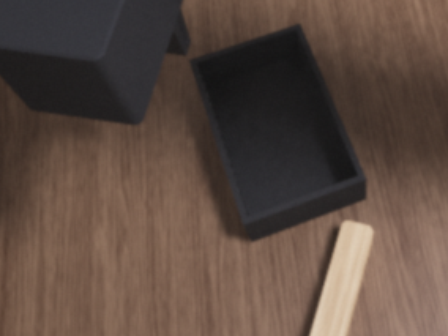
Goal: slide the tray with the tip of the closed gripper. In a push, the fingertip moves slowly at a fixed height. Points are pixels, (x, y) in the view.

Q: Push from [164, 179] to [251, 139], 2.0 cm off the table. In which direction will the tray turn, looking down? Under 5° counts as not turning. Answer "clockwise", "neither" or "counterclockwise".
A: neither

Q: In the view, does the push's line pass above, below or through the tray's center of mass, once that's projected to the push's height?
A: Through it

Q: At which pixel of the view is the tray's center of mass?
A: [277, 132]

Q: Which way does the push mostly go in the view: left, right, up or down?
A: right
